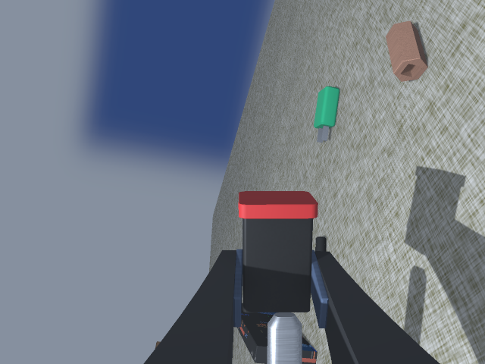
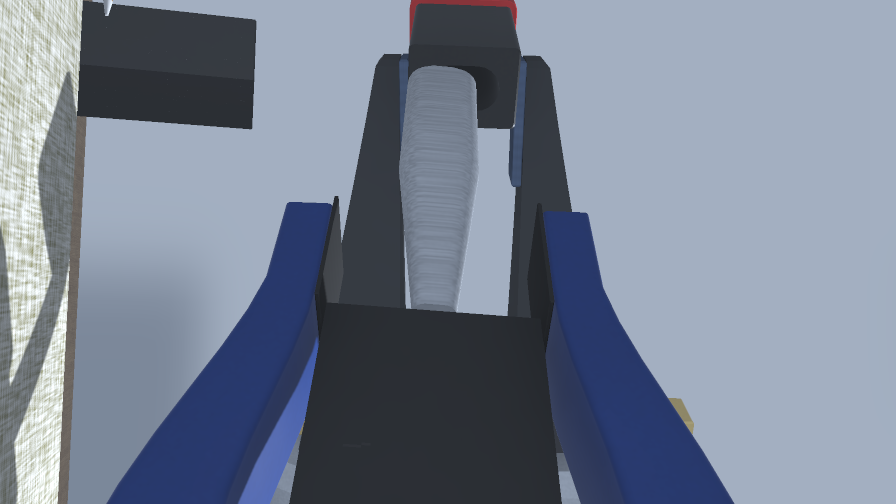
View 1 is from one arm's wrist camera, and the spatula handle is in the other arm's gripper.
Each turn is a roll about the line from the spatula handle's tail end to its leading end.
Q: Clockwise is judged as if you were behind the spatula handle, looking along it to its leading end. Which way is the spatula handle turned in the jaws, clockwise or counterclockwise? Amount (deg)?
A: Clockwise, 3 degrees

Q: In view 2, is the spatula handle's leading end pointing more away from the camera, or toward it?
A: Away
